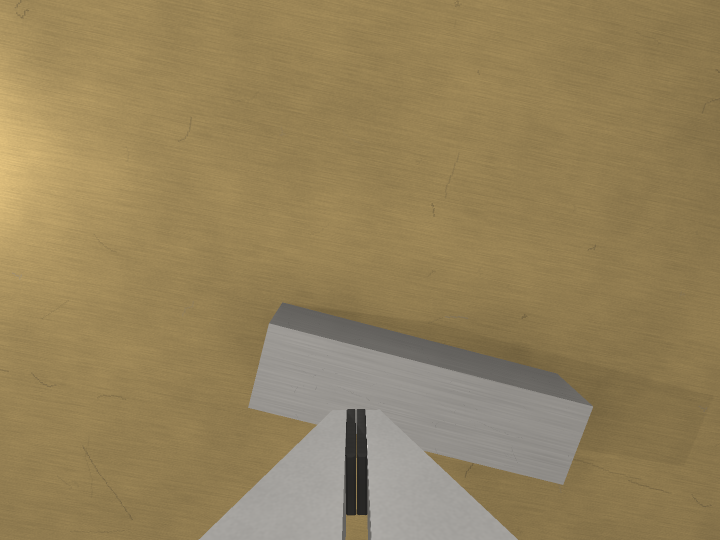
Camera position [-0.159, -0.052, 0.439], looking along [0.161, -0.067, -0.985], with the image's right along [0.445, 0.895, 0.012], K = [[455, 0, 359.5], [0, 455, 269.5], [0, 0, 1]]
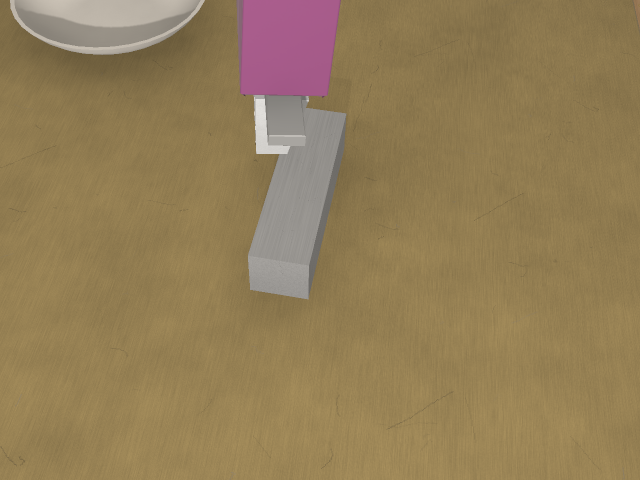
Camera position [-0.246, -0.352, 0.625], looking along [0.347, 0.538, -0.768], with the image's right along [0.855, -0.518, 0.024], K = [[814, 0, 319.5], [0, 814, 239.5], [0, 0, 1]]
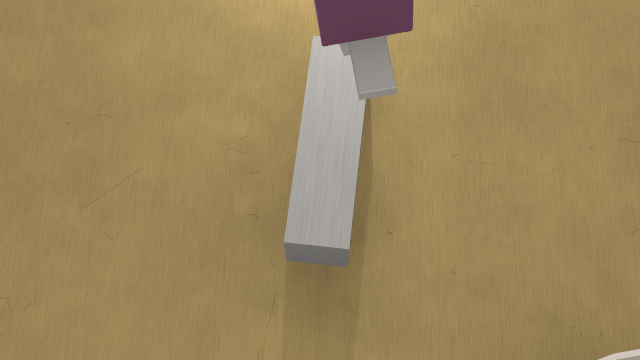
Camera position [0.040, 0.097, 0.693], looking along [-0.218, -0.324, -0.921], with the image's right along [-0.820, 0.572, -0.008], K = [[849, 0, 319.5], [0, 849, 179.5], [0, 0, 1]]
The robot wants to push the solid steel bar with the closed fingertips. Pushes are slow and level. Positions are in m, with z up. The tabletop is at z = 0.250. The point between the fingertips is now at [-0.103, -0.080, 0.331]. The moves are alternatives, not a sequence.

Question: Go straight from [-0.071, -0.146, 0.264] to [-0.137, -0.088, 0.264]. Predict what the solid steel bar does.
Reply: It slides, and turns clockwise by about 40° (seen from above).

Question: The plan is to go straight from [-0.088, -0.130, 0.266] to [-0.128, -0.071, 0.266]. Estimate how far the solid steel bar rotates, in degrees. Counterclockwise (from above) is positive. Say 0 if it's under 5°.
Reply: -45

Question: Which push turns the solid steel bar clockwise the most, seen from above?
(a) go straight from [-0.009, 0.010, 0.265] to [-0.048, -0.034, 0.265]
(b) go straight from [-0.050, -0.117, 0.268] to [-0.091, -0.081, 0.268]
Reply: (b)
